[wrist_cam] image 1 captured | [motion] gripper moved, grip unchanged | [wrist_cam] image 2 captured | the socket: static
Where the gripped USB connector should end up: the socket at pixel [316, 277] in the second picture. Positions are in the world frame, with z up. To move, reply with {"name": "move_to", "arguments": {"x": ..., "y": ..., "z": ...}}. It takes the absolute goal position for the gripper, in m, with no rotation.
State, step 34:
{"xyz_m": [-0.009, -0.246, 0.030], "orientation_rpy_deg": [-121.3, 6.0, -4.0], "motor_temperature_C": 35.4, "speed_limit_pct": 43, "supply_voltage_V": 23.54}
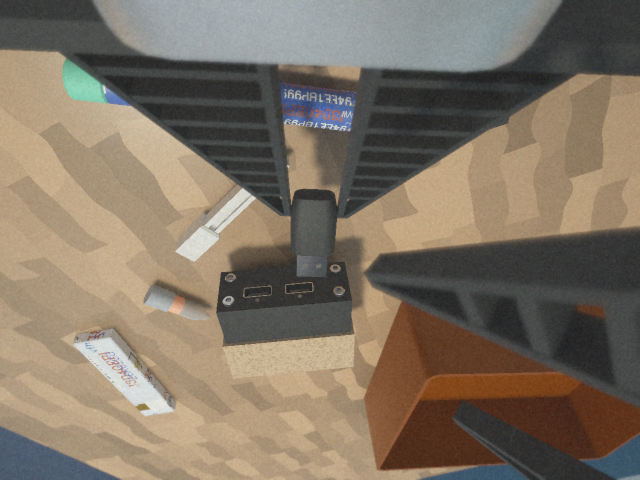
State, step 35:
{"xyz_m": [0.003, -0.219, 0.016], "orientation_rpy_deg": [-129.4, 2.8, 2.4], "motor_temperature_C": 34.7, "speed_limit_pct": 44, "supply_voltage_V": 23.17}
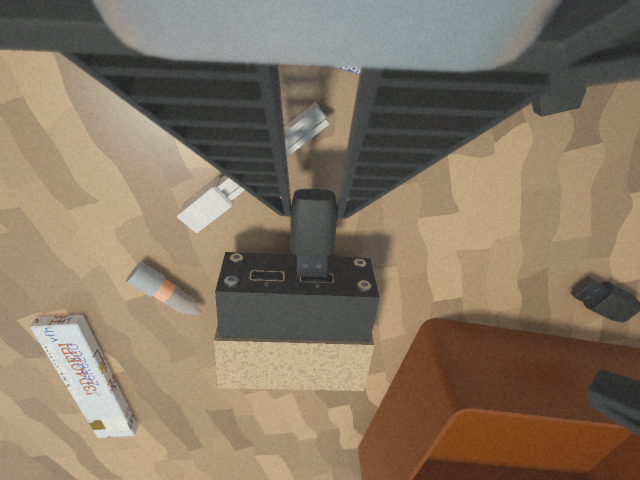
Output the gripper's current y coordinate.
-0.219
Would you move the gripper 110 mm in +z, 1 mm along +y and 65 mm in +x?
{"name": "move_to", "arguments": {"x": 0.068, "y": -0.218, "z": 0.126}}
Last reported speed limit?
44%
